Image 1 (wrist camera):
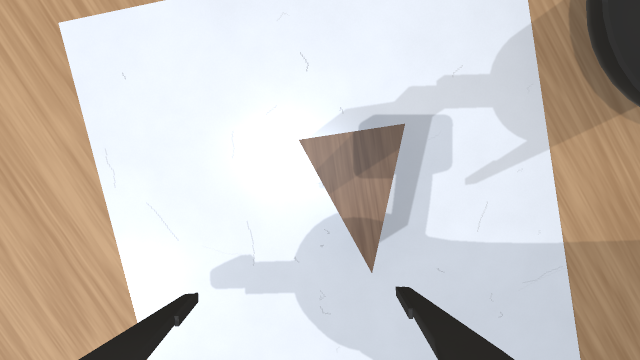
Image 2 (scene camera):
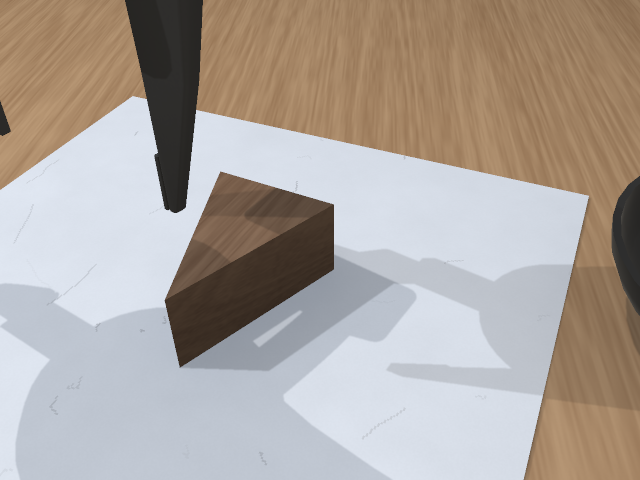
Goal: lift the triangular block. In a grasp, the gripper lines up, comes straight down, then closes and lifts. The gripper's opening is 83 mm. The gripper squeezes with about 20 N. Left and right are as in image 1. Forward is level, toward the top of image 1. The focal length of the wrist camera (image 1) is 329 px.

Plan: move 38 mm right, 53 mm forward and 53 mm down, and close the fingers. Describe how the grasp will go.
It's held firmly, and lifts cleanly.

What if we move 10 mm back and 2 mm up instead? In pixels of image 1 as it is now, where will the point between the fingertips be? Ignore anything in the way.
(297, 318)

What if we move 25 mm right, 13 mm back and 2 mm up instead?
(356, 325)

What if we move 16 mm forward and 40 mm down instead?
(301, 232)

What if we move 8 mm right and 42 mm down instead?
(316, 260)
